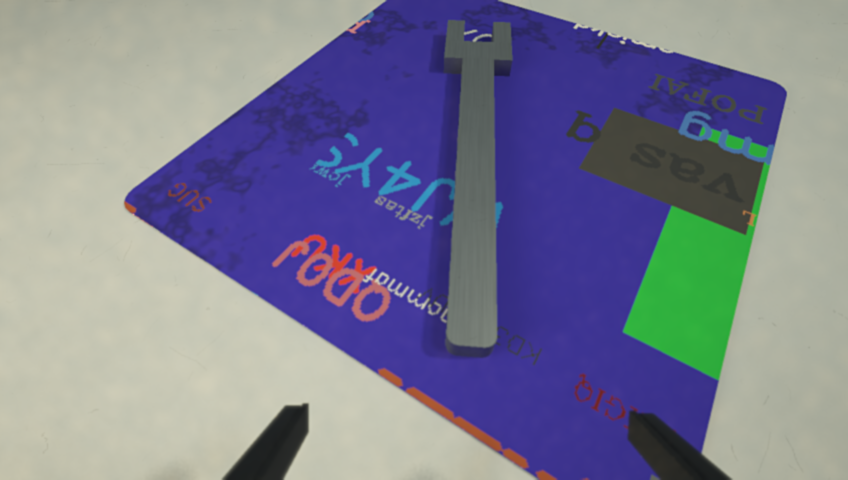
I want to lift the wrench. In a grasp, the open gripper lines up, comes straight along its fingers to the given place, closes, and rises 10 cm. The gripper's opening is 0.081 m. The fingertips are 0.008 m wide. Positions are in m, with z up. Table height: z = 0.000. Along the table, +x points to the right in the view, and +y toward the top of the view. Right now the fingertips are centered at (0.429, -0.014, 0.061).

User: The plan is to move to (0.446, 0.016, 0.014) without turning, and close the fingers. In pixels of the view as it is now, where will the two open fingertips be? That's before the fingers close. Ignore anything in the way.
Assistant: (391, 364) and (604, 368)

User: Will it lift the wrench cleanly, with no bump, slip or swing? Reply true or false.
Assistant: false

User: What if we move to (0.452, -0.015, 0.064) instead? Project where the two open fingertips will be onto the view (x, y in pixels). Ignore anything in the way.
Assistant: (397, 421) and (726, 429)

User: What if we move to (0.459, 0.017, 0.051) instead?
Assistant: (427, 323) and (686, 328)
